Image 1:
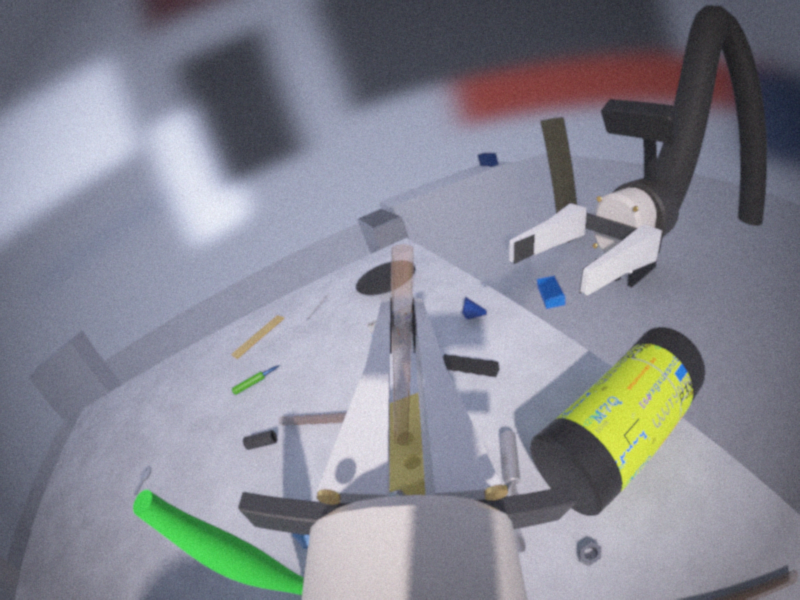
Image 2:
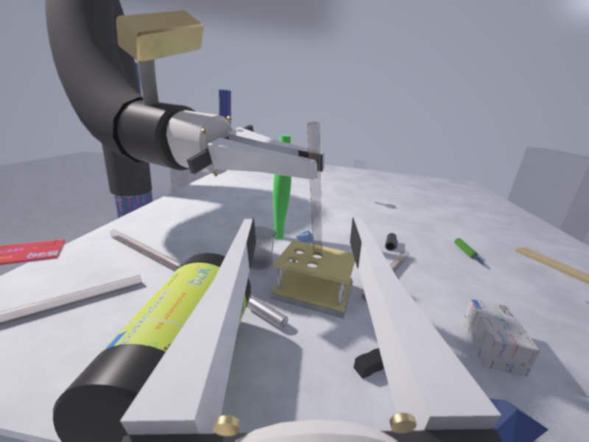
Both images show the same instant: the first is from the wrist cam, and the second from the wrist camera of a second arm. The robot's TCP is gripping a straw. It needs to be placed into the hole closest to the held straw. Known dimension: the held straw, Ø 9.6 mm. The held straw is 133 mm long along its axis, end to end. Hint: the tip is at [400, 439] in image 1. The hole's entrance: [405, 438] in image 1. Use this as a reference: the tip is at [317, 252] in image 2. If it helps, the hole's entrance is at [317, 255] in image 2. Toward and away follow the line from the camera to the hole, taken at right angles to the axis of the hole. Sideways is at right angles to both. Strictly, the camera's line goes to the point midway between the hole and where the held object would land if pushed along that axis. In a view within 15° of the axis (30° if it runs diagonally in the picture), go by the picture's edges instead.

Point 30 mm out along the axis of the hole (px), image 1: [390, 412]
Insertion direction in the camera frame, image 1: [0.31, 0.82, 0.49]
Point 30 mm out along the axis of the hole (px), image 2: [320, 228]
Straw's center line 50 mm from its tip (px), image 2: [316, 212]
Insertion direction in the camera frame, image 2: [-0.09, 0.93, 0.37]
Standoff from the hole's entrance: 1.9 mm
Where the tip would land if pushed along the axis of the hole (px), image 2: [317, 253]
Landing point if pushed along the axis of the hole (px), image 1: [401, 440]
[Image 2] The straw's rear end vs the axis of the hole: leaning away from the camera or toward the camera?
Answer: Toward
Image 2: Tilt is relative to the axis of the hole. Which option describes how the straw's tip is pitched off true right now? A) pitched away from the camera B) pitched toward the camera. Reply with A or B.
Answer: A
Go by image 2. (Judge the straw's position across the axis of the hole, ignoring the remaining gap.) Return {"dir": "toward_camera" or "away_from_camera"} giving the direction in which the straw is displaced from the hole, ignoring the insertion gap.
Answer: {"dir": "away_from_camera"}
